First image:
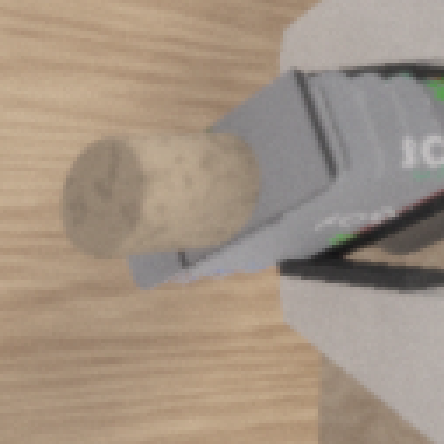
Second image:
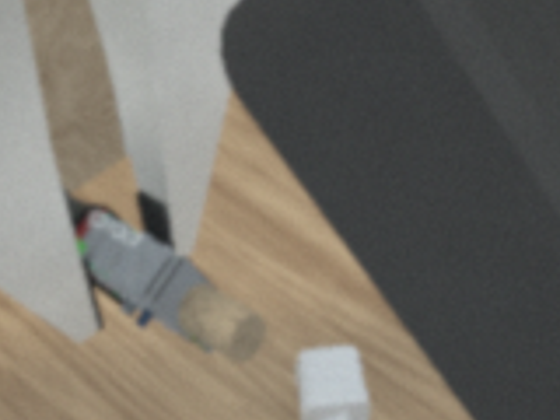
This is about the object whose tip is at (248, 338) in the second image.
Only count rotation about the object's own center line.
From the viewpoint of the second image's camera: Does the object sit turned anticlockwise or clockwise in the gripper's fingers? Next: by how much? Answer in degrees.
Anticlockwise, 23.6°
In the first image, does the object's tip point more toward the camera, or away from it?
Toward
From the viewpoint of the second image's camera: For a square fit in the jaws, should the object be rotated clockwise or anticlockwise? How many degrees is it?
Clockwise, 23.6°
